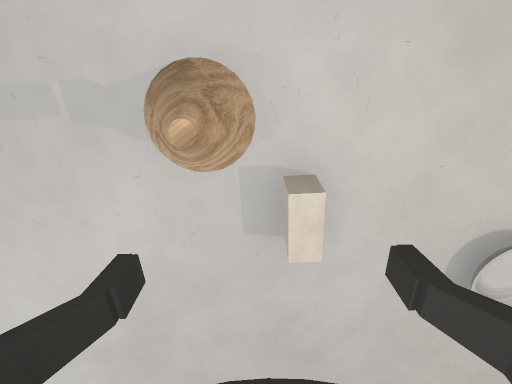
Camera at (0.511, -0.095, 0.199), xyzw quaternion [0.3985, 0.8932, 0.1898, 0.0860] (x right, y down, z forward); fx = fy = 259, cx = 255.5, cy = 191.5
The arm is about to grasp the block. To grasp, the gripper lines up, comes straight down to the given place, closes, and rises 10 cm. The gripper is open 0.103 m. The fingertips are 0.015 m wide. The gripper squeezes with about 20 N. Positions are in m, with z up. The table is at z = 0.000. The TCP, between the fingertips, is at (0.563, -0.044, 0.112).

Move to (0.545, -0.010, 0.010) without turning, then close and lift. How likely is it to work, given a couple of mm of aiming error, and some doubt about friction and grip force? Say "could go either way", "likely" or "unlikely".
likely

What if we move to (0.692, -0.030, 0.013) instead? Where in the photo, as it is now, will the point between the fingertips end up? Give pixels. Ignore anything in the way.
(179, 284)

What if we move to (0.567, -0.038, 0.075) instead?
(265, 230)

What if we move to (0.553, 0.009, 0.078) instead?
(340, 264)

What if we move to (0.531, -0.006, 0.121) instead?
(391, 283)

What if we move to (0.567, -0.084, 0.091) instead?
(192, 194)

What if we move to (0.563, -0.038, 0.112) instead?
(274, 271)

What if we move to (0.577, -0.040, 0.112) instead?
(248, 288)

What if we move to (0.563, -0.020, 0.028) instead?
(285, 206)
